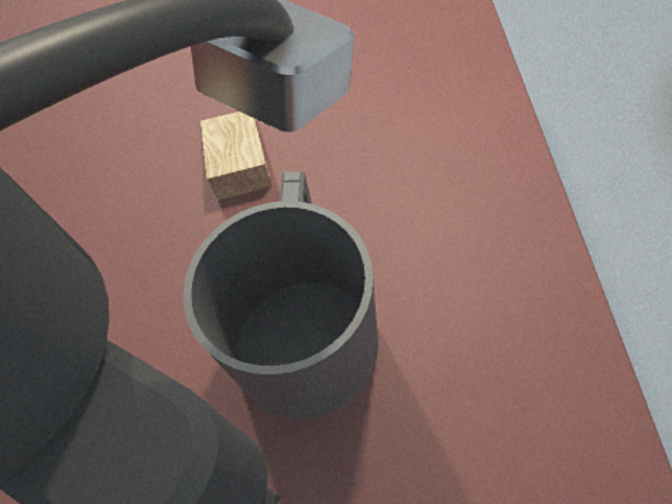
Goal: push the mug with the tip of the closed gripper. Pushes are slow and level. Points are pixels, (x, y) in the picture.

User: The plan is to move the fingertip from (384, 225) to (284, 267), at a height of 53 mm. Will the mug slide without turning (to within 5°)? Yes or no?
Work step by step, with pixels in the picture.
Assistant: In the picture, it goes mostly left.
The center of mass is at (297, 311). Projected to the push's height, it's at (293, 301).
The push's line passes above the center of mass.
Pushing left, above the center of mass, turns it counterclockwise.
Answer: No
